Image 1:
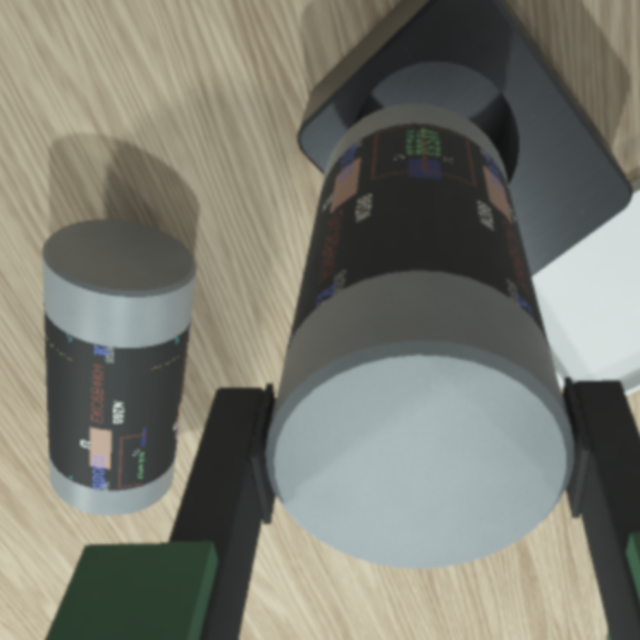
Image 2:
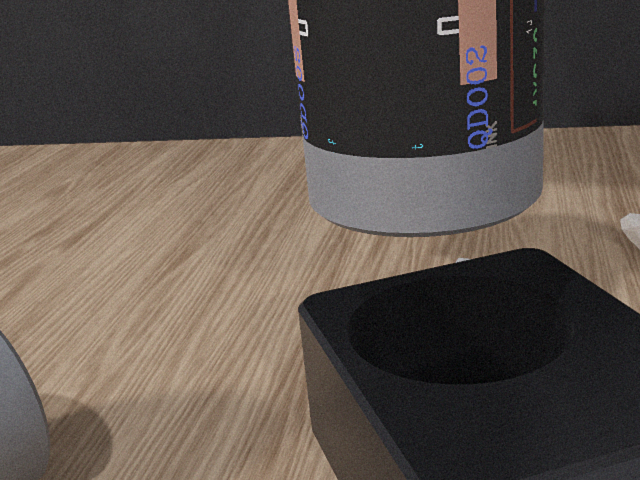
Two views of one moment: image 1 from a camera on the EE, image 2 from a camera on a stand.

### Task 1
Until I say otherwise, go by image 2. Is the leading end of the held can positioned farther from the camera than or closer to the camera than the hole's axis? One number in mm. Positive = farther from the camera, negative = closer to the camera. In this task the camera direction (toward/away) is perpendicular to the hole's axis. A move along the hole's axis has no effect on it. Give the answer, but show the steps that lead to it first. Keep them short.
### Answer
Image 2: leading end at (423, 195), hole at (457, 323)
Image 1: leading end at (415, 196), hole at (435, 151)
Let g be the gap along the axis, d the offset away from image 2's camera, and s the offset to the right in image 2
s ≈ -8.3 mm
In image 2 it looks 36.2 mm out along the axis: 0.88 g + 0.48 d + 0.01 s = 36.2
In image 1 it looks 14.2 mm out along the axis: 0.35 g - 0.92 d - 0.2 s = 14.2
Solving: g = 40.3 mm, d = 1.7 mm
So: 1.7
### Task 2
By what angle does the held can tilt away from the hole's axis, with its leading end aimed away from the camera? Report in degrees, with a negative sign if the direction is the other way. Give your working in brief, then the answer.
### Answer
If it were straight, the held can would be seen about 70° from end-on
It's seen about 70° from end-on
Its tail end leans 70 - 70 = 0°
So: 0
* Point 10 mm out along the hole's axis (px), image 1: (436, 161)
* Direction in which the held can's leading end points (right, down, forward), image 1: [-0.02, -0.64, 0.77]
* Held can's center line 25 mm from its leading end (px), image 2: (419, 108)
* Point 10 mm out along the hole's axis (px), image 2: (456, 293)
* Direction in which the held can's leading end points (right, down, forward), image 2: [0.09, 0.92, 0.38]
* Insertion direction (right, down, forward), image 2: [0.09, 0.92, 0.38]
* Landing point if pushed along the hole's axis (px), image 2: (430, 321)
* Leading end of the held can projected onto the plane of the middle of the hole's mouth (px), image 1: (414, 154)
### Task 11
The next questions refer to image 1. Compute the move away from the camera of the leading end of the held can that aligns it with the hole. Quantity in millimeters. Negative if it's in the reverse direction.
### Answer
-0.6
